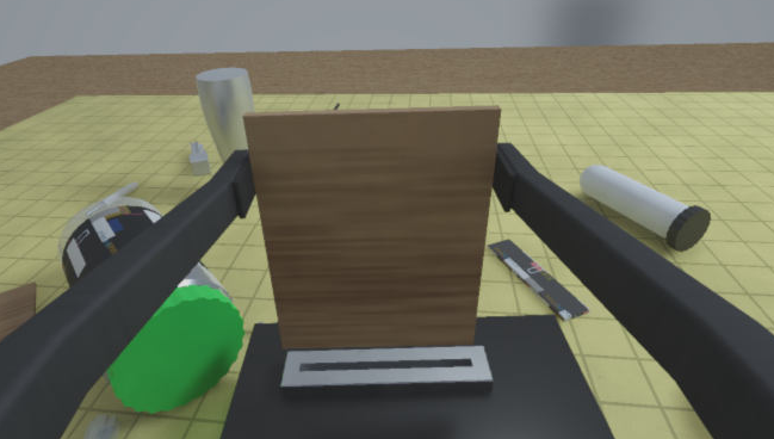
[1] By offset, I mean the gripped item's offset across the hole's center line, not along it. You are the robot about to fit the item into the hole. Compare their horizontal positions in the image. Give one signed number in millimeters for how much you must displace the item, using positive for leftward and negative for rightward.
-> -2.7 mm
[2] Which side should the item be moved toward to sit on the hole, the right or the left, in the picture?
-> right
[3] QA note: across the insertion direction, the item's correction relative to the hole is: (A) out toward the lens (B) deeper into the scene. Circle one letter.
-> B
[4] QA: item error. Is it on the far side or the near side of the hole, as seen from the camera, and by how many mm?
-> Near side, 8.9 mm
